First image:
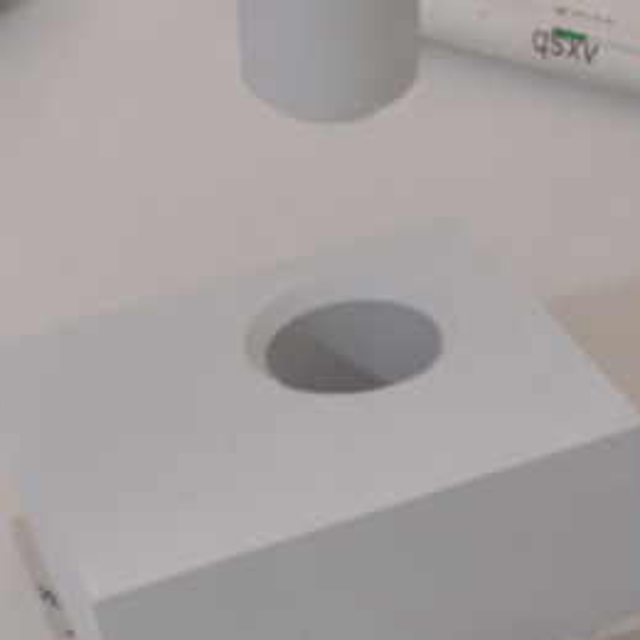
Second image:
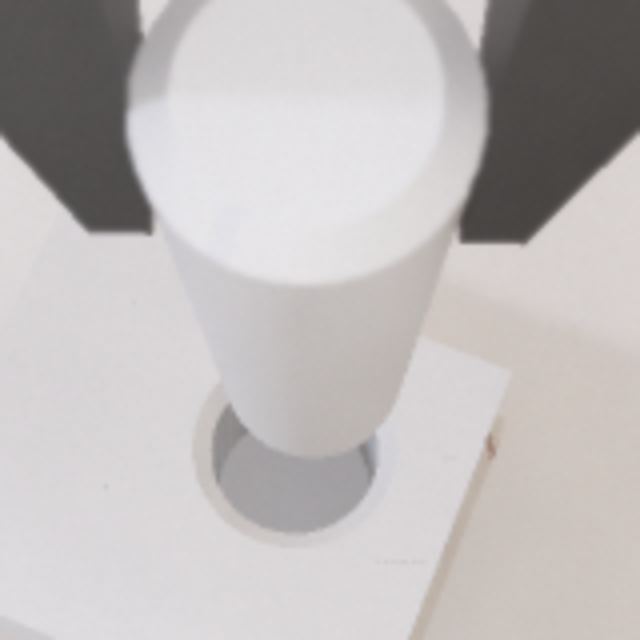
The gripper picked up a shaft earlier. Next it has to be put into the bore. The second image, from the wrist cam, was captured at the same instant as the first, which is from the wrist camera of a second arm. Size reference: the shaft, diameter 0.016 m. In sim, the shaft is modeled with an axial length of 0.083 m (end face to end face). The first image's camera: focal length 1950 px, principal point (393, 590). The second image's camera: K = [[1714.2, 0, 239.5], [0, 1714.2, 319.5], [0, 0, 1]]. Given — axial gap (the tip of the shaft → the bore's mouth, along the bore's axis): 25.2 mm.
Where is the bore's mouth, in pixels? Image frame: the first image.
(351, 331)

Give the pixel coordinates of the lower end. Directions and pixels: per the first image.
(330, 86)

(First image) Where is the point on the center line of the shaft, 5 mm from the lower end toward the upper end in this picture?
(329, 37)

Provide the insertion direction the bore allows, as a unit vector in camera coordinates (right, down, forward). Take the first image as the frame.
[0.09, 0.76, 0.64]

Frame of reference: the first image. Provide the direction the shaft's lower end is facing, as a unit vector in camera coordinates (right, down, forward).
[0.00, 0.68, 0.73]

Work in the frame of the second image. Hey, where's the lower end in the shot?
(312, 371)

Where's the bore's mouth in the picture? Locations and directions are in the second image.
(294, 446)

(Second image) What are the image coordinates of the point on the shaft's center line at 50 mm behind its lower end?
(309, 254)

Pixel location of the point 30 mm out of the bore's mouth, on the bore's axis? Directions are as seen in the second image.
(294, 362)

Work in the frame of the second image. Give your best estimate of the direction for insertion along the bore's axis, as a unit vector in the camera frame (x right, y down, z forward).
[0.03, 0.32, 0.95]

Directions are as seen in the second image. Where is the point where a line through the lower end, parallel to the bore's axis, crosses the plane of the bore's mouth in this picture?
(310, 441)

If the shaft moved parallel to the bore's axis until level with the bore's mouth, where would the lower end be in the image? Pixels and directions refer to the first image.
(360, 322)

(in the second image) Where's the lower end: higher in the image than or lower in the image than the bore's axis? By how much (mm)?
Higher, 0.6 mm

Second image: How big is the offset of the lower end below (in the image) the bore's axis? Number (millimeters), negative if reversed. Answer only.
-0.6

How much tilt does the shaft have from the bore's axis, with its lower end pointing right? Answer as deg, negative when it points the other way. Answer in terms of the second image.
1

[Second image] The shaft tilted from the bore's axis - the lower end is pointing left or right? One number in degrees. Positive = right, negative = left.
1

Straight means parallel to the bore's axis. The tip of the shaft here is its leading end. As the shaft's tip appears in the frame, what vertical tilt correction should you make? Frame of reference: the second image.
Tip tilted down

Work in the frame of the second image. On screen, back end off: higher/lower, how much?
Lower, 8°
